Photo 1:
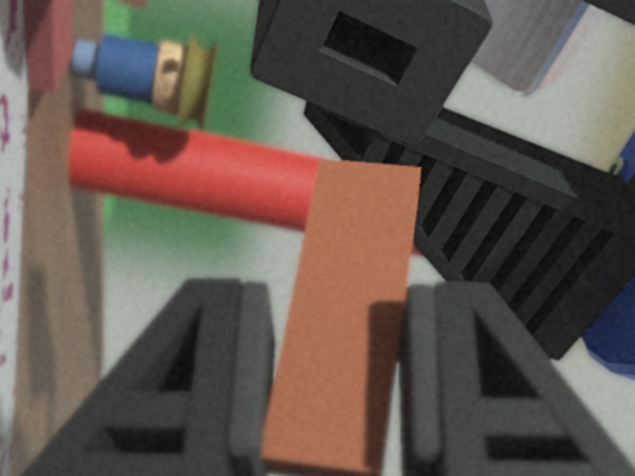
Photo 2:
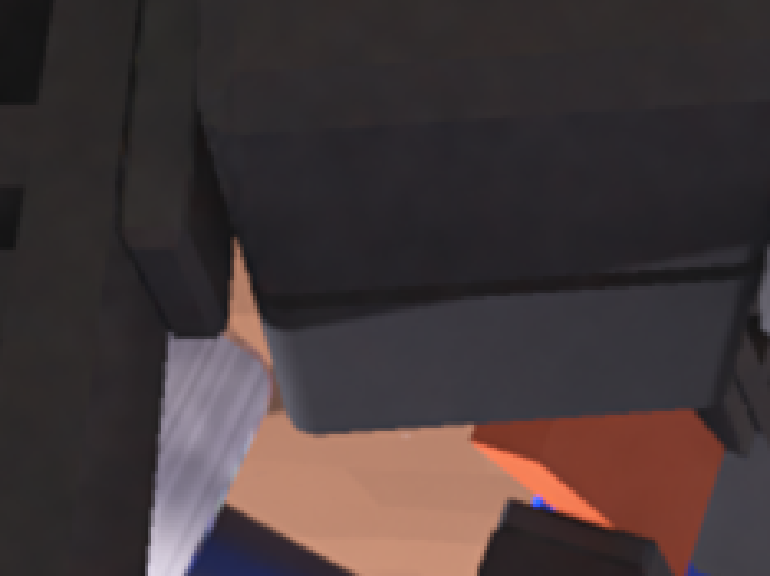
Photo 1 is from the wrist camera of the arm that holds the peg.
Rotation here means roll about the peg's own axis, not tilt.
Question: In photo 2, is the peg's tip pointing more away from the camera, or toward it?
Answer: toward
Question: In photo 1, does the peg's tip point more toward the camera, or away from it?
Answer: away
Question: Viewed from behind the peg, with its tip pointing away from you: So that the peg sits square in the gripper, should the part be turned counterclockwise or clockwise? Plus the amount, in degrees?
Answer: clockwise, 2.7°
